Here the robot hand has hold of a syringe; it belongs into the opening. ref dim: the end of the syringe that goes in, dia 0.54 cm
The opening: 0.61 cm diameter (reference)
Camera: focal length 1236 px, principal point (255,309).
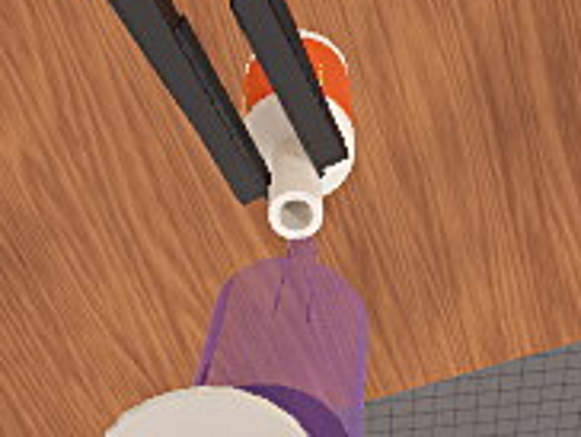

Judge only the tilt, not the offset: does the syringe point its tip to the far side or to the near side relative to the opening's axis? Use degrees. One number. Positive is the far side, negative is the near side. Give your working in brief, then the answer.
If it were straight, the syringe would be seen about 29° from end-on
It's seen about 29° from end-on
Its rear end leans 29 - 29 = 0°
Final answer: 0
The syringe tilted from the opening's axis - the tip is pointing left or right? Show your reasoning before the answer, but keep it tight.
Tip at (302,246)
30 mm back along its center line: (286,346)
If it were straight, that would be at (303,347)
The difference has a component of 16.6 px left
At about 7.04 px/mm, that's 16.6 / 7.04 = 2.4 mm
Its rear end leans asin(2.4 / 30) = 5° that way, so its tip points right
Final answer: Right
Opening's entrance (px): (296,215)
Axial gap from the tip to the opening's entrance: 11.7 mm
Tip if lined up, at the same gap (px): (295,247)
